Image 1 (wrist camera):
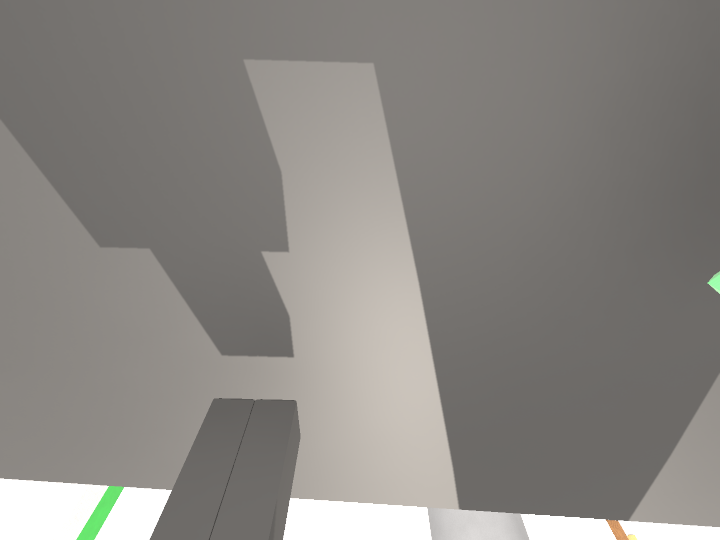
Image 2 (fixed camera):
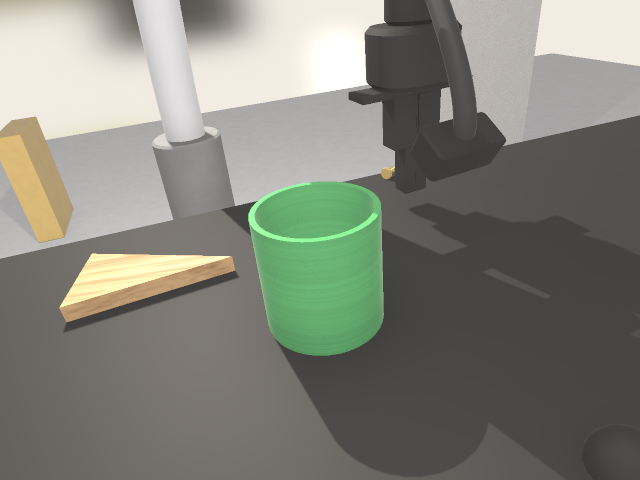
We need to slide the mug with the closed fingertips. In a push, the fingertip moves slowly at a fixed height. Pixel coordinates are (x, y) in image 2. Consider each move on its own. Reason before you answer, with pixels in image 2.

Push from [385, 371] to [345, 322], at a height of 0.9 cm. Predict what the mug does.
Center of mass: [322, 267]
The line of the push goes through the center of mass.
That leaves almost no lever to turn it.
Answer: It slides along with almost no turn.

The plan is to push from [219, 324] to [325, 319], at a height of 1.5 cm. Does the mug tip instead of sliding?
Center of mass: [322, 267]
The push is 1.5 cm up, and the edge of the base is 3.5 cm past the center of mass.
Tipping takes table friction over about 2.3, and most tables have less.
Answer: No
